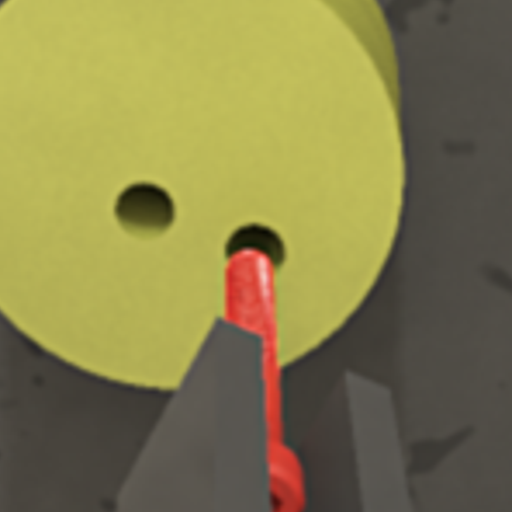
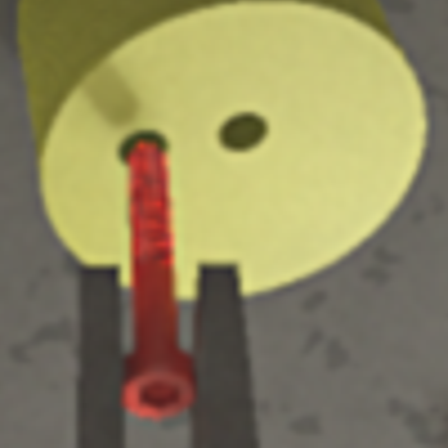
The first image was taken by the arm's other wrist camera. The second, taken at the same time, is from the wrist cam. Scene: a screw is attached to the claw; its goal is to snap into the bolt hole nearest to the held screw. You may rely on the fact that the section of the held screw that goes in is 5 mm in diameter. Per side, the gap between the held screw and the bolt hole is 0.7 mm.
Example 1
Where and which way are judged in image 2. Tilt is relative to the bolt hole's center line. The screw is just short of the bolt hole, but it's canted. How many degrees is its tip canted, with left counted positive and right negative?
-7°
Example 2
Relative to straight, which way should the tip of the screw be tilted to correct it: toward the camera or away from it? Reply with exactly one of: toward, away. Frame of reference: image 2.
toward
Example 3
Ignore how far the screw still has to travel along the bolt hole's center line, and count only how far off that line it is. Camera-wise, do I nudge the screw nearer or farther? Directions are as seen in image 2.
farther
